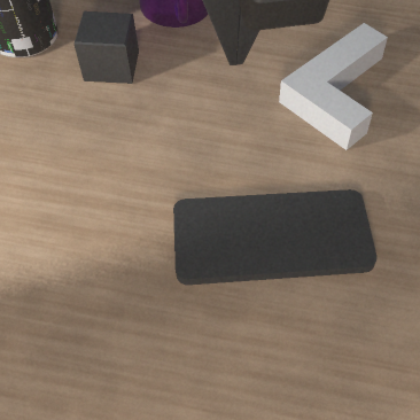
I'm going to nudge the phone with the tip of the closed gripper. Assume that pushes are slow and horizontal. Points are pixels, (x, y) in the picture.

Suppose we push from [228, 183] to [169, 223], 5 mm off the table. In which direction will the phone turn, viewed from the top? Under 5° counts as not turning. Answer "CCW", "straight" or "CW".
CCW
